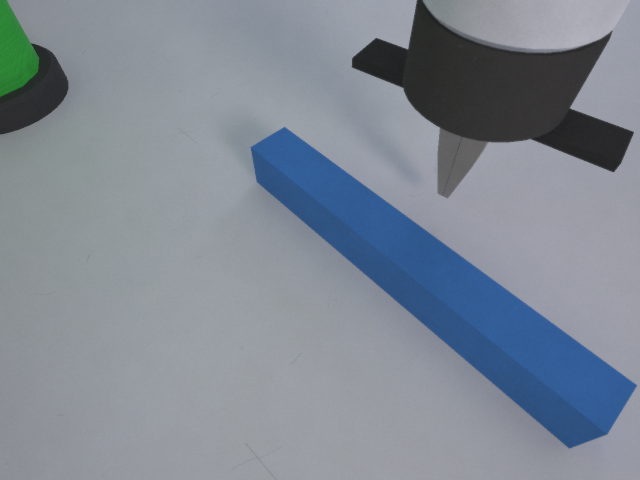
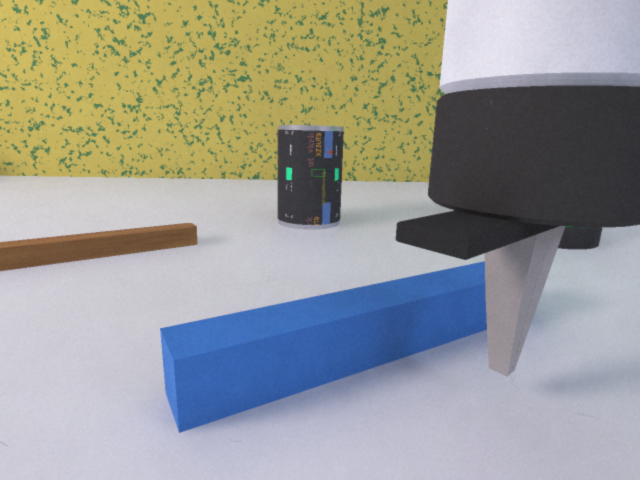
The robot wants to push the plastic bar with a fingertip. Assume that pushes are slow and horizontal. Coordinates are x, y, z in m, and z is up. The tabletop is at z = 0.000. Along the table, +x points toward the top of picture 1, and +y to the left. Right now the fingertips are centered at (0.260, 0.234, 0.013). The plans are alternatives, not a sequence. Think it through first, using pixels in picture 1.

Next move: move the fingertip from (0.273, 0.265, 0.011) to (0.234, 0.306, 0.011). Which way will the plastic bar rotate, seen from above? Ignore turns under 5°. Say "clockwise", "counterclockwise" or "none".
Center of mass: (402, 259)
Path: (389, 178) to (321, 230)
Looking along the push, its line passes 0.044 m right of the center of mass.
Pushing on the right turns it counterclockwise.
Answer: counterclockwise

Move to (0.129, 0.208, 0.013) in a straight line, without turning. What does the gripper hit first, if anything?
Path of the gripper's tip: (445, 193) to (566, 438)
Height above the table: 0.013 m to 0.013 m
After 0.067 m, a finger hits the plastic bar at (489, 276).
Answer: The plastic bar

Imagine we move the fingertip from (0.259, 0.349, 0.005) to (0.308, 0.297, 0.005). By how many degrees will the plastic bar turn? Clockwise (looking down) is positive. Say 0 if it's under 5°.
Center of mass: (402, 259)
Path: (248, 203) to (334, 146)
Looking along the push, its line passes 0.091 m left of the center of mass.
Pushing on the left turns it clockwise.
Answer: 25
